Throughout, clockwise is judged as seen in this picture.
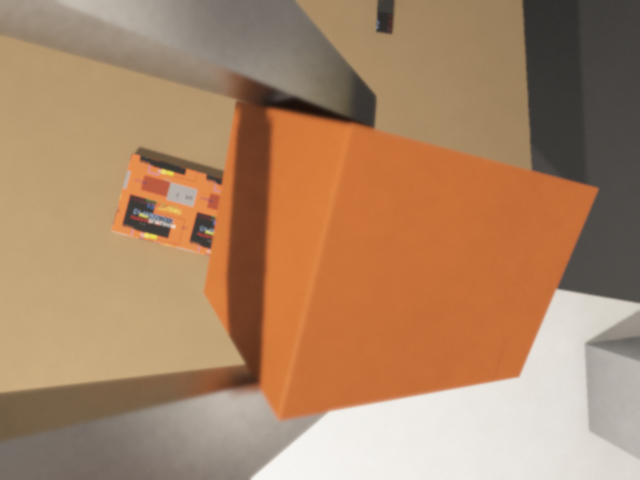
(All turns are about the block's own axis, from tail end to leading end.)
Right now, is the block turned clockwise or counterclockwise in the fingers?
clockwise
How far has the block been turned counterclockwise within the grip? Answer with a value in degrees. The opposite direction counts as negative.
-17.4
